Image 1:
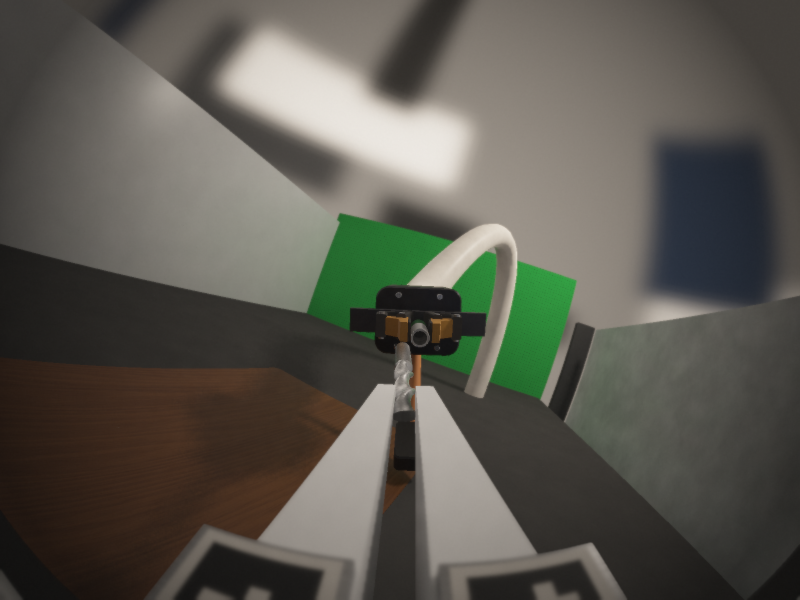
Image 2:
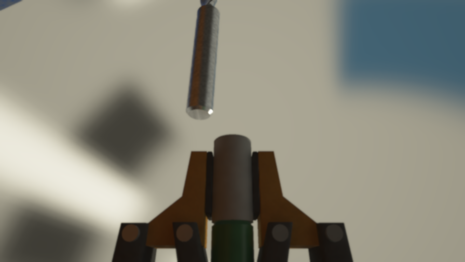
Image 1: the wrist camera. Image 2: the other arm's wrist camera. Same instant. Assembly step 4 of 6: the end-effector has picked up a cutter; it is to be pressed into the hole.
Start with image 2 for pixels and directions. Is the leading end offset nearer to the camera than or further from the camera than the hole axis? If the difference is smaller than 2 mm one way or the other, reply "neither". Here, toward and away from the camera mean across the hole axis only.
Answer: nearer

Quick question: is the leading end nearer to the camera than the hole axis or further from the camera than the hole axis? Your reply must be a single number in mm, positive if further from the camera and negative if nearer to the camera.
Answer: -5

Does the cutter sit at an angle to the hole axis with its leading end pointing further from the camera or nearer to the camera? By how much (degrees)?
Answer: 1° nearer

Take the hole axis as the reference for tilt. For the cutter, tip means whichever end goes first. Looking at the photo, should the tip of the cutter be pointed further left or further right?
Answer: It should be pointed further right.

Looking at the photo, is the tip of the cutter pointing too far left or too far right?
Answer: It's pointing too far left.

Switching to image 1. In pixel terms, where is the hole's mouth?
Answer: (420, 338)

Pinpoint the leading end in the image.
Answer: (402, 348)

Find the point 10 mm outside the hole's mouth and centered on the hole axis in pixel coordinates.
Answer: (420, 341)

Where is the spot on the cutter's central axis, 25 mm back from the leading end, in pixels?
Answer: (403, 358)

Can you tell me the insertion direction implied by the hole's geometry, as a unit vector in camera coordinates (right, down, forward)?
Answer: [0.03, -0.07, 1.00]

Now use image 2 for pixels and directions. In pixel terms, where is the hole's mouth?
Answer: (232, 141)

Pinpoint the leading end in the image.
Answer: (199, 114)

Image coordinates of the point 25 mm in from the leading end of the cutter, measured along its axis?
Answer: (204, 54)

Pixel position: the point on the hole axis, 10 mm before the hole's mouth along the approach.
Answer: (232, 115)

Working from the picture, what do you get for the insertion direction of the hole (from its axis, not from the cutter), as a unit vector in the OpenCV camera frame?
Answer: [0.00, 0.91, -0.42]

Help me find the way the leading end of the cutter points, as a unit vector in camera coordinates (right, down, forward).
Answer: [-0.03, 0.90, -0.43]

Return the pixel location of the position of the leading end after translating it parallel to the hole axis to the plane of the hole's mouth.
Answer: (198, 133)

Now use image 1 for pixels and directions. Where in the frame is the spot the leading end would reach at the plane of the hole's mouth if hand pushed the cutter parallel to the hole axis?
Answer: (402, 346)

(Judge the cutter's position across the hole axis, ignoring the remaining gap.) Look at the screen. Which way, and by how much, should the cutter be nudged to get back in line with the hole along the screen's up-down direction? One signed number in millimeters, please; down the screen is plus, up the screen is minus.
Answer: -6 mm

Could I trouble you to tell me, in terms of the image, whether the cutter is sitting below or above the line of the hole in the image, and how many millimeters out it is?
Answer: Below, 6 mm
